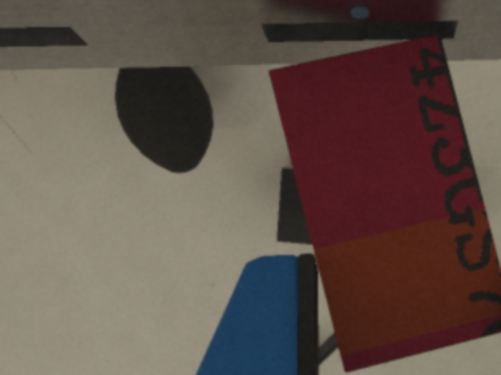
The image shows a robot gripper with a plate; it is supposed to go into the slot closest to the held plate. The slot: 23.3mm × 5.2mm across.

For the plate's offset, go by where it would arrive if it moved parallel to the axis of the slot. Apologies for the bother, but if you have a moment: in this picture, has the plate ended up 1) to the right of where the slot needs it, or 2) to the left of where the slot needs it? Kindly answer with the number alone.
2
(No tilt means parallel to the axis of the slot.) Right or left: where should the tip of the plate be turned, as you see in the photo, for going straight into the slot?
right
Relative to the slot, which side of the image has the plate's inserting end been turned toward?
Left
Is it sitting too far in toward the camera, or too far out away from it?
Too far out away from it
